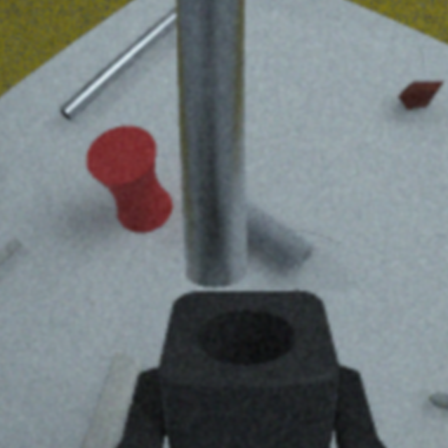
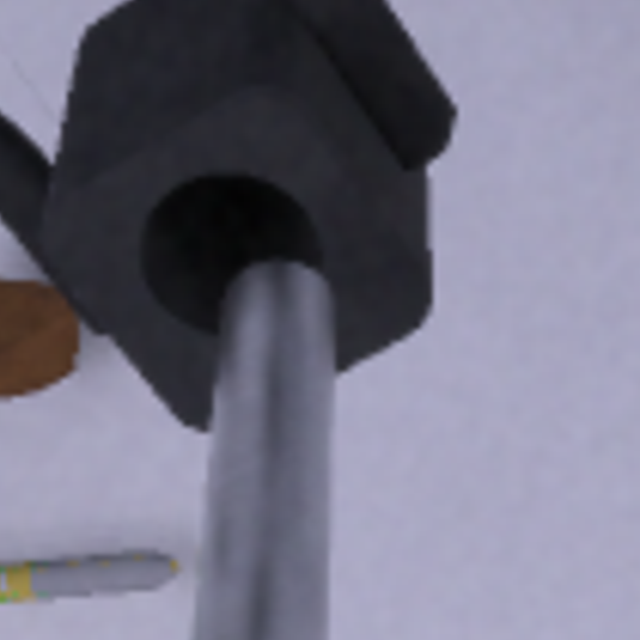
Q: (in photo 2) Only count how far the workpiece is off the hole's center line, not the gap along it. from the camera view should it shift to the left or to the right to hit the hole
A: to the left

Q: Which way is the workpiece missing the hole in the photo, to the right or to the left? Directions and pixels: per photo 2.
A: It's missing it to the right.

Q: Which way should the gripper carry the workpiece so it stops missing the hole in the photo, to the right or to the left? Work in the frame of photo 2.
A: It should carry it to the left.

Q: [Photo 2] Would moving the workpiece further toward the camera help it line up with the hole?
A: No
